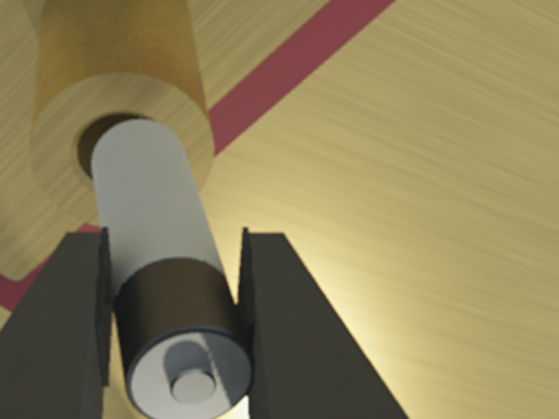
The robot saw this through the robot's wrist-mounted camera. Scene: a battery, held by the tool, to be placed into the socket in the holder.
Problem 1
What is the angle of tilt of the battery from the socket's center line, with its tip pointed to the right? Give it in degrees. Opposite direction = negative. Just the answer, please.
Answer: -4

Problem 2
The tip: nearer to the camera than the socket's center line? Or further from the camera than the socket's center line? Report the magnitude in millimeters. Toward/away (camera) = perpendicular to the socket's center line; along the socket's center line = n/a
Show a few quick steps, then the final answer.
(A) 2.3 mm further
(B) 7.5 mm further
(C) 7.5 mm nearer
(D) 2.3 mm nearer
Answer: Tip at (138, 162), socket at (122, 156)
Gap along the axis ≈ 12.6 mm
Pushed straight in, it lands at (135, 117)
Its miss has a component of 38.7 px nearer to the camera
Scale that way ≈ 5.18 px/mm
Offset = 38.7 / 5.18 = 7.5 mm
Answer: C

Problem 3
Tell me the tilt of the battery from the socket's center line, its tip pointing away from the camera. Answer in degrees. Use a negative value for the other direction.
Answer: +7

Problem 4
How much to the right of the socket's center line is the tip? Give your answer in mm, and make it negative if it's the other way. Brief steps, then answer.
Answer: Tip at (138, 162), socket at (122, 156)
Gap along the axis ≈ 12.6 mm
Pushed straight in, it lands at (135, 117)
Its miss has a component of 15.2 px to the right
Scale that way ≈ 6.05 px/mm
Offset = 15.2 / 6.05 = 2.5 mm
Answer: +2.5

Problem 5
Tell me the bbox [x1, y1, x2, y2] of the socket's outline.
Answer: [76, 117, 167, 193]

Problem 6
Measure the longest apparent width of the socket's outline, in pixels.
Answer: 91

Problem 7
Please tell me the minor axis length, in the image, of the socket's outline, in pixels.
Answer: 76

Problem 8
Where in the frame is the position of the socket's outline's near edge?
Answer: (119, 116)

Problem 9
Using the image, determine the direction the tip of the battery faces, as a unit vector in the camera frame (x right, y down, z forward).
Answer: [-0.15, -0.61, 0.78]

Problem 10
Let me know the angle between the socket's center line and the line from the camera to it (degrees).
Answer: 34

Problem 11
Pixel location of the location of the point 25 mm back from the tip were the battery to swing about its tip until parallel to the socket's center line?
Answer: (146, 272)
